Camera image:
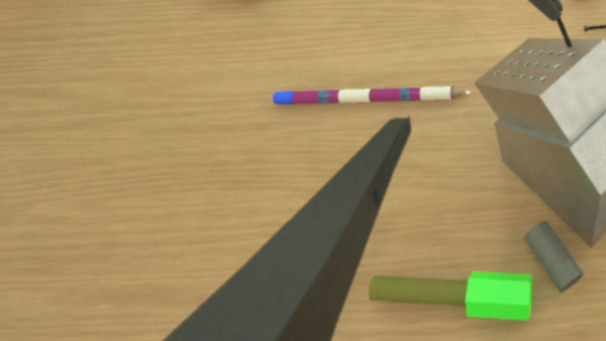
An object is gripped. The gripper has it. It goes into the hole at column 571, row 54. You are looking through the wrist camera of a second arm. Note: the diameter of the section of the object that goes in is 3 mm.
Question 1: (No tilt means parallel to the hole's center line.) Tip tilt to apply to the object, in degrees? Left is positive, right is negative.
-8.7°

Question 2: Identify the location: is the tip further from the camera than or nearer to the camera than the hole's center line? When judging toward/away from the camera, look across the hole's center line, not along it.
Further

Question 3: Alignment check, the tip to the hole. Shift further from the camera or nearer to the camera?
Nearer

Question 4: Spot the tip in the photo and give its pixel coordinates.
x=569, y=46

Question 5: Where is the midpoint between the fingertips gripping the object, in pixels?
x=558, y=14

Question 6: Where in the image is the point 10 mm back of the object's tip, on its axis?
x=562, y=29

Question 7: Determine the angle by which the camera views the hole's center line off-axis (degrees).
70.2°

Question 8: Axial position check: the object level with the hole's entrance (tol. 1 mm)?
Yes

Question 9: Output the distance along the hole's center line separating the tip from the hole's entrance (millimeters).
0.5 mm

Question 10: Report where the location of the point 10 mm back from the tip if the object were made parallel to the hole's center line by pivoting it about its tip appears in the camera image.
x=560, y=30

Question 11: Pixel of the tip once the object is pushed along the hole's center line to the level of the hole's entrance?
x=570, y=47

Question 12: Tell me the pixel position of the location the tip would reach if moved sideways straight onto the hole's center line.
x=571, y=53
